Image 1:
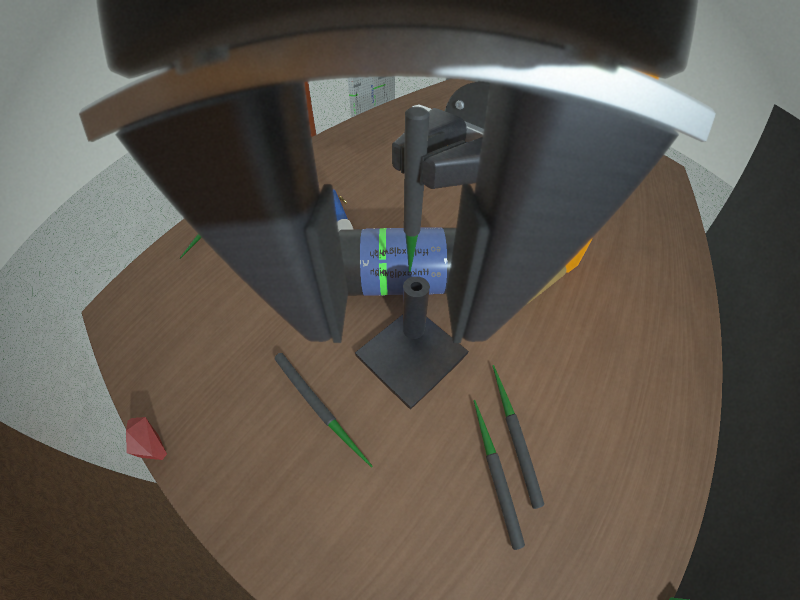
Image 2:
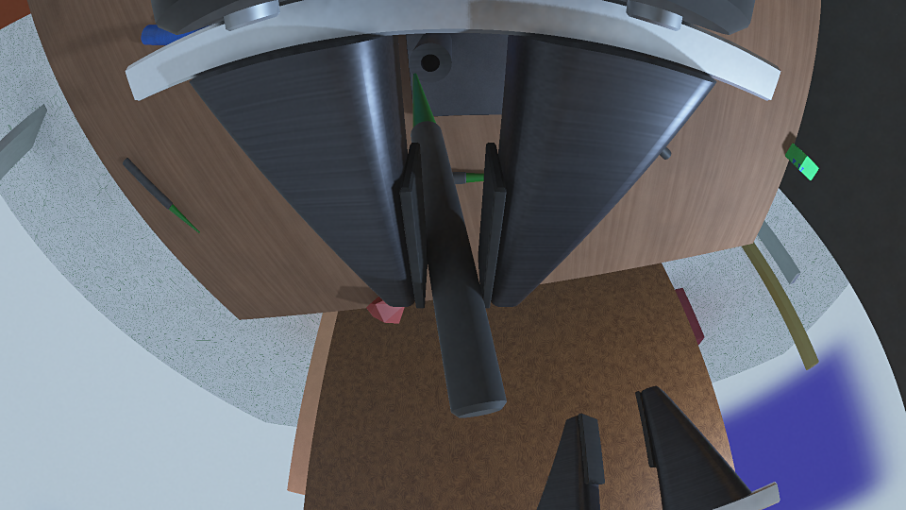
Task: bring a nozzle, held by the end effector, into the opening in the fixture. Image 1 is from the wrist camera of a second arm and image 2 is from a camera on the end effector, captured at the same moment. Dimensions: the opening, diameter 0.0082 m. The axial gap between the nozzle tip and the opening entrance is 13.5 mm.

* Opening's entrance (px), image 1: (416, 286)
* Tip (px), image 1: (409, 270)
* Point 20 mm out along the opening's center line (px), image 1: (417, 266)
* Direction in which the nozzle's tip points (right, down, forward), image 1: [0.01, 0.43, 0.90]
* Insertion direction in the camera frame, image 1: [0.01, 0.61, 0.79]
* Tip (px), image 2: (415, 74)
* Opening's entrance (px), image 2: (430, 63)
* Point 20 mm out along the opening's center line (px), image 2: (427, 74)
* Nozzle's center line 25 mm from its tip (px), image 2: (420, 102)
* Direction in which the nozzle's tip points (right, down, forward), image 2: [-0.16, -0.81, 0.57]
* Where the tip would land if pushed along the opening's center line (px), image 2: (418, 67)
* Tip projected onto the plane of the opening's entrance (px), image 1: (409, 283)
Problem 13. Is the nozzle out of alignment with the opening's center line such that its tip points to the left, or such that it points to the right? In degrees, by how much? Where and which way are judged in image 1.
1 degree left
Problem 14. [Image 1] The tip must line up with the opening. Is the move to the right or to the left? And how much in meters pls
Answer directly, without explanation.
0.0049 m right
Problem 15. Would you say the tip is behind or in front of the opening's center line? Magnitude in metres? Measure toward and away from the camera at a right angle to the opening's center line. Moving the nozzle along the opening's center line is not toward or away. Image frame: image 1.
0.0025 m behind
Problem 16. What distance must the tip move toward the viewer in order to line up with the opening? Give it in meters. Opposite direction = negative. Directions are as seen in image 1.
0.0025
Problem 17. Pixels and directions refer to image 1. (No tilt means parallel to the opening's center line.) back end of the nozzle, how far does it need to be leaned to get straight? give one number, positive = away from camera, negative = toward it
+12°
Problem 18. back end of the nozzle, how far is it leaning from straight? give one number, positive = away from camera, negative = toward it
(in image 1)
-12°
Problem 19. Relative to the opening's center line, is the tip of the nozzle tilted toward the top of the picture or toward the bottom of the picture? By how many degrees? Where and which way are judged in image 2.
8 degrees up
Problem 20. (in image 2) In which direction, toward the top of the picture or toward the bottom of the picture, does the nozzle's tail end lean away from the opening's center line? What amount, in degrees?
8 degrees down
